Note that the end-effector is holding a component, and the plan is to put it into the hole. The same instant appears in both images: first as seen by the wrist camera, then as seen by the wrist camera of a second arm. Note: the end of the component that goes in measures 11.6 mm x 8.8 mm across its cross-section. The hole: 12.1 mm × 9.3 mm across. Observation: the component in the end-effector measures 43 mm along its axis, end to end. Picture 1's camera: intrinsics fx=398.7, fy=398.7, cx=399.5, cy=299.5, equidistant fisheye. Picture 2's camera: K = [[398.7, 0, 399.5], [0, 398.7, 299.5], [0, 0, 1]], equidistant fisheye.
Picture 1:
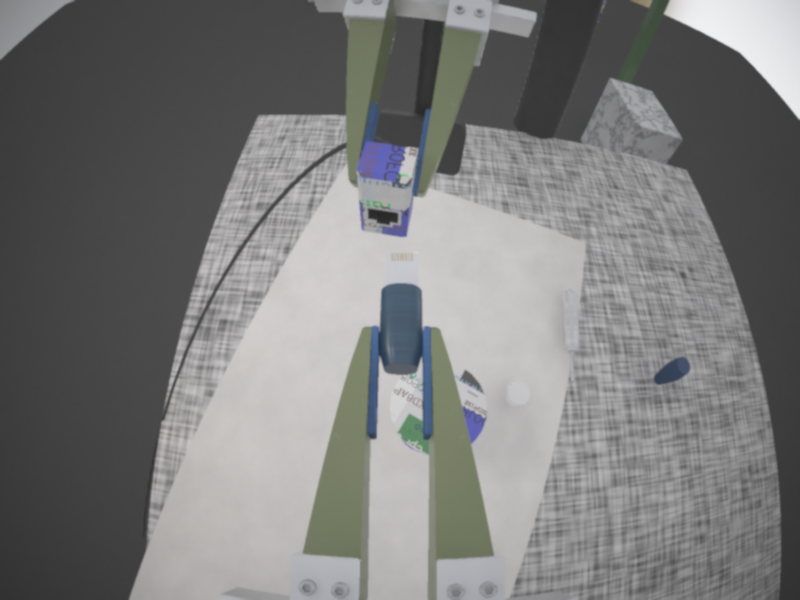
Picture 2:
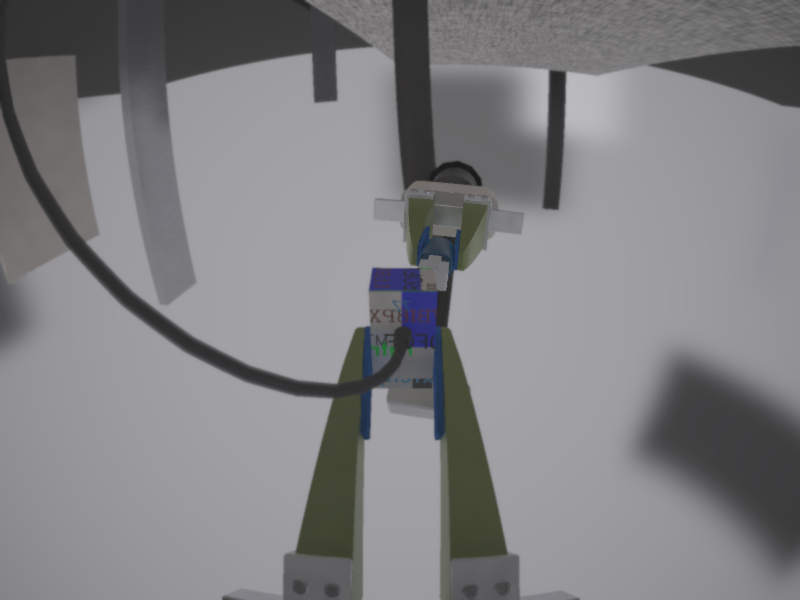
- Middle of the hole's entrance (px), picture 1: [383, 215]
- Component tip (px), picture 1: [401, 257]
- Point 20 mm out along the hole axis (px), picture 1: [372, 259]
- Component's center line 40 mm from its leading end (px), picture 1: [400, 360]
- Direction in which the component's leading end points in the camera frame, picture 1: [0.01, -0.87, 0.49]
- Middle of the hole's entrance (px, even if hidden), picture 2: [403, 305]
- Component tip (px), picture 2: [431, 281]
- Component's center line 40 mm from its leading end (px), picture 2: [439, 249]
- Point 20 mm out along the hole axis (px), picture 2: [403, 278]
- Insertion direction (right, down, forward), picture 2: [-0.01, 0.50, -0.87]
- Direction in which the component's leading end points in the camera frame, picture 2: [-0.17, 0.41, -0.90]
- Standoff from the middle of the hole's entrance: 17.1 mm
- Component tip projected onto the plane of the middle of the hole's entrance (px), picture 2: [434, 304]
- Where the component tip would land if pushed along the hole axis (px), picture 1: [409, 220]
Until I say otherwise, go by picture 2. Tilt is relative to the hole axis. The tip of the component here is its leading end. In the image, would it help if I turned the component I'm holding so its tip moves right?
Yes
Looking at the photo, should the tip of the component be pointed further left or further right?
It should be pointed further right.
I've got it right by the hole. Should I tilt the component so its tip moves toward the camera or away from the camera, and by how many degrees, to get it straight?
Tip away from the camera, 6°
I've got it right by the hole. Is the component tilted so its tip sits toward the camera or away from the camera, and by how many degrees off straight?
Tip toward the camera, 6°
